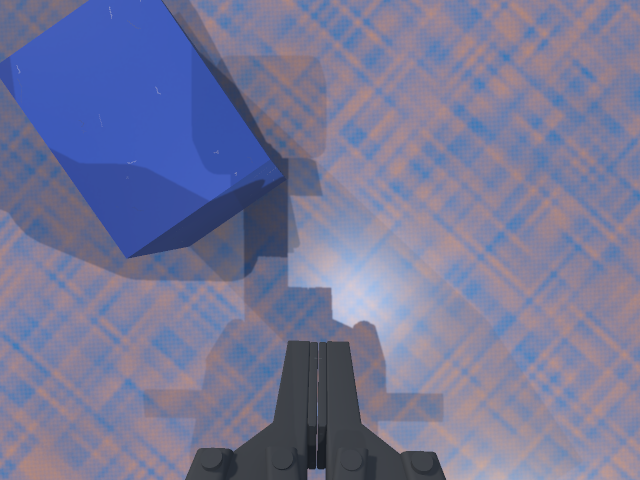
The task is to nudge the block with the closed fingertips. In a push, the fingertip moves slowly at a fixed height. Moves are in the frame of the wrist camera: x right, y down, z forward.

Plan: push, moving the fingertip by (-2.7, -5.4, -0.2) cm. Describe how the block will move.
It slides, and turns counterclockwise by about 10° (seen from above).
